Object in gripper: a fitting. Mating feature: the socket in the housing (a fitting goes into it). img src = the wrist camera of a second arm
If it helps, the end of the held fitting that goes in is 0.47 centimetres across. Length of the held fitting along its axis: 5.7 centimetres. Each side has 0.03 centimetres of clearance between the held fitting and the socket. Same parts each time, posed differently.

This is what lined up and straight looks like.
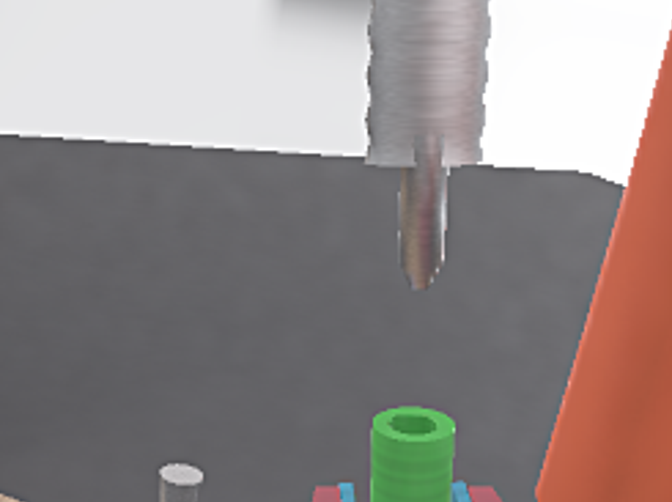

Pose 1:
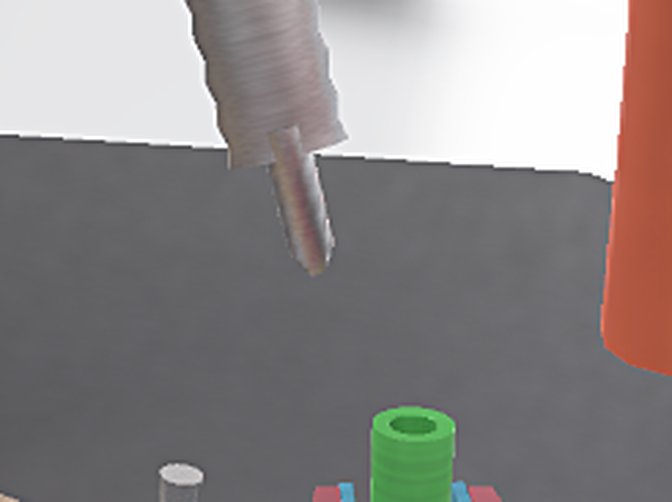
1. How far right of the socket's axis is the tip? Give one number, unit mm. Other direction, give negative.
-10.5

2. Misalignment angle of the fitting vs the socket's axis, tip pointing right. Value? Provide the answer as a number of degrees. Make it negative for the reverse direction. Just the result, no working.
12.8

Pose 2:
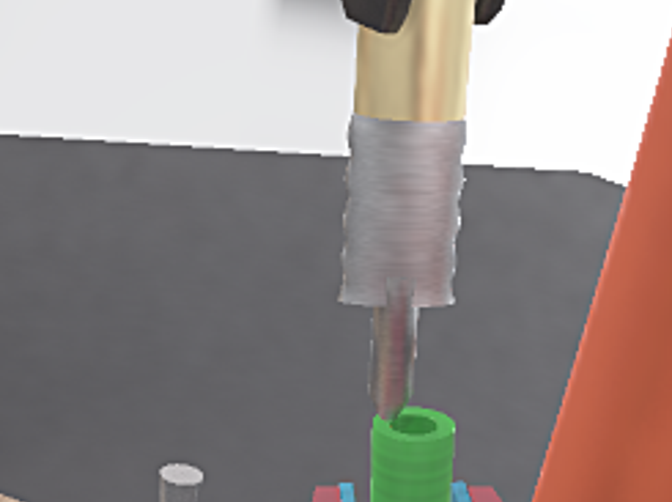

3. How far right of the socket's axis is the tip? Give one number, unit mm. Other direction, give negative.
-2.7

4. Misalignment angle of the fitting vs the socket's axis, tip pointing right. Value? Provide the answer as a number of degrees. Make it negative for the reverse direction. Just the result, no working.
-1.9

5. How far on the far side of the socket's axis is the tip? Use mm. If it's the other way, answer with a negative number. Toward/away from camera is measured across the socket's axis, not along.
-1.2

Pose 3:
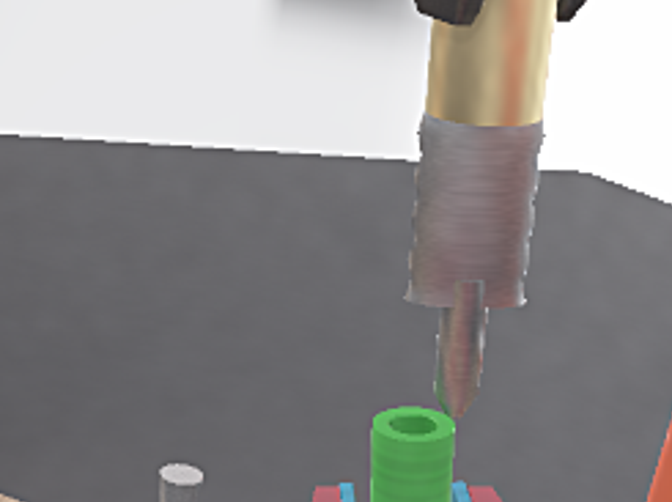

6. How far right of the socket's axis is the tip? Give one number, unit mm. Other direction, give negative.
4.2

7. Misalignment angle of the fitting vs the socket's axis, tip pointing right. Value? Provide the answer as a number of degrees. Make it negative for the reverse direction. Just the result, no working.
-2.1

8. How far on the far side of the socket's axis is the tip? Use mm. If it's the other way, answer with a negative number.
-1.8

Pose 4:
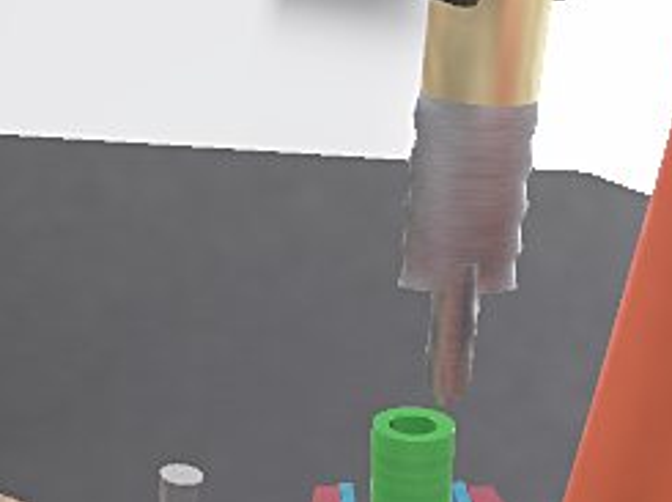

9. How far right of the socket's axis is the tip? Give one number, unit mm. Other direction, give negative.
3.1

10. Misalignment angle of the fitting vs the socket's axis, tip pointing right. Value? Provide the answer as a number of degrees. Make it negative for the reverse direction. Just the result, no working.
-3.1

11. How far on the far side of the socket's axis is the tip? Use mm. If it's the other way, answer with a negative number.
-2.6

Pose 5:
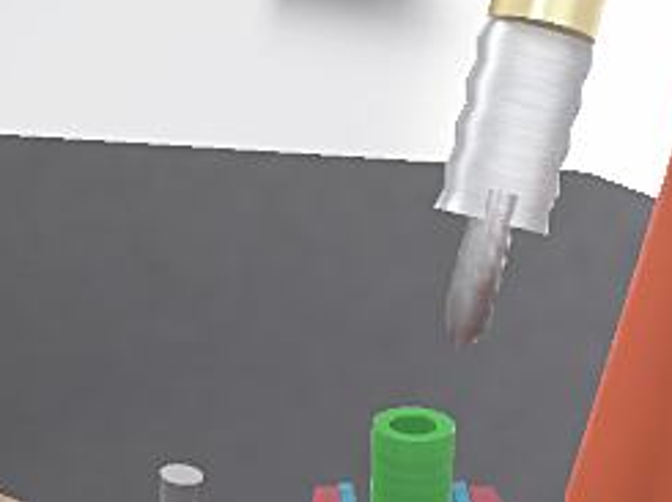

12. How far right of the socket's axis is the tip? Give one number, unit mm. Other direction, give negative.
4.4

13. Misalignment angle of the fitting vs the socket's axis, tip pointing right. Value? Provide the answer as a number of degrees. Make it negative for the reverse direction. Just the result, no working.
-11.3

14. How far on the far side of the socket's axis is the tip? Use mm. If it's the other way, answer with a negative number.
-3.3

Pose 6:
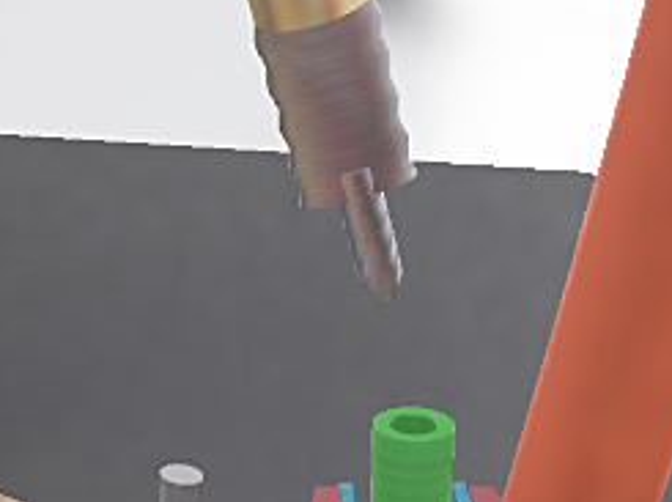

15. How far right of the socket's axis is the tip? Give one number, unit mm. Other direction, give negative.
-3.4

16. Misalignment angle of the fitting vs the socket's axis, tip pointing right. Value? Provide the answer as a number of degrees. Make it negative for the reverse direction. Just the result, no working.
13.4

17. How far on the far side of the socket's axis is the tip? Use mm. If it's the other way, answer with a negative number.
3.1

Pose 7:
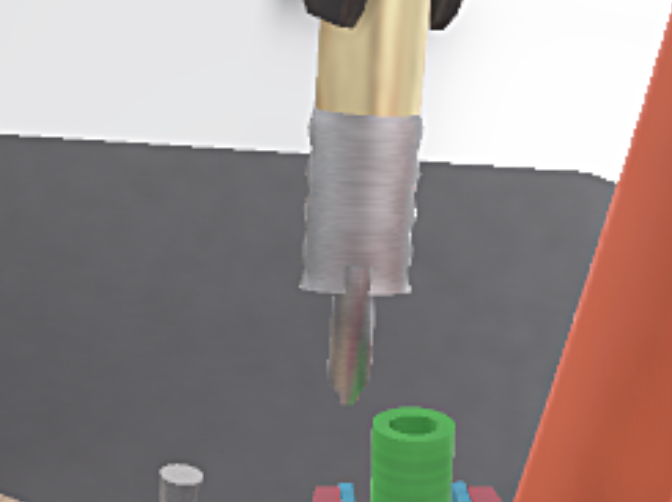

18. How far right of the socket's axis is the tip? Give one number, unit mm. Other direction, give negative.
-7.4

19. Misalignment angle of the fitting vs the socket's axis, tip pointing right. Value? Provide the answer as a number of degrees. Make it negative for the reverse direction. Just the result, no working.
-2.7

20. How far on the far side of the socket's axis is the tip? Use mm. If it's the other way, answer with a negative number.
3.6
